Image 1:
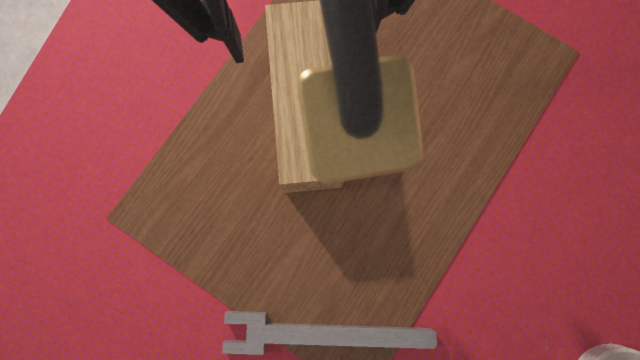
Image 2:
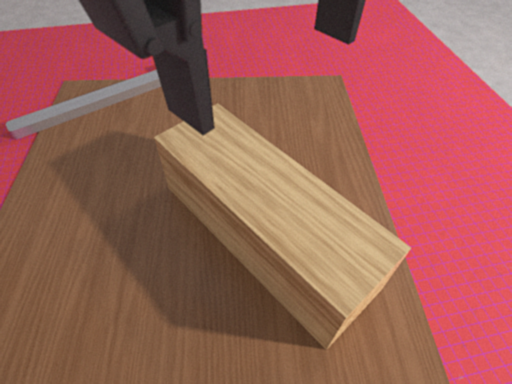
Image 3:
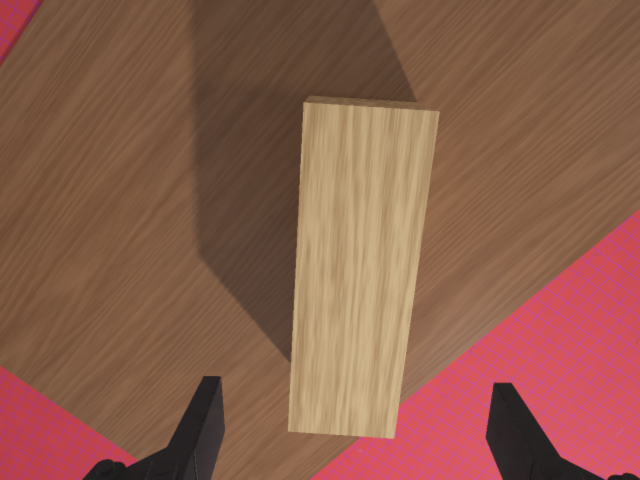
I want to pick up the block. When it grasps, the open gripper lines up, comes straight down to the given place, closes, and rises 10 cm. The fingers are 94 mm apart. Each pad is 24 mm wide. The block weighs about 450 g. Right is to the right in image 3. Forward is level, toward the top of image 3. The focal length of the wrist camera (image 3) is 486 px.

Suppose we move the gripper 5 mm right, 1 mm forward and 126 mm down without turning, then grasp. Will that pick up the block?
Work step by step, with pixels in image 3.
Open fingertips: (275, 265) and (433, 268)
Their height above the table: 28 mm
Way in: clear.
The fingers overlap it by 35 mm from their tips.
Width at the pads: 64 mm
Once gripped, the pads press on it head-on.
Weight: about 450 g
Center of mass: (352, 268), 2 mm horizontally from the middle of where it's gripped
The pads can hold that.
Answer: Yes.

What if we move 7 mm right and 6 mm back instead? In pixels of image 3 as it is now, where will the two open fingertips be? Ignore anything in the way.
(243, 418) and (506, 424)

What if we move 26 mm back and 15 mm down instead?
(235, 434) and (470, 440)
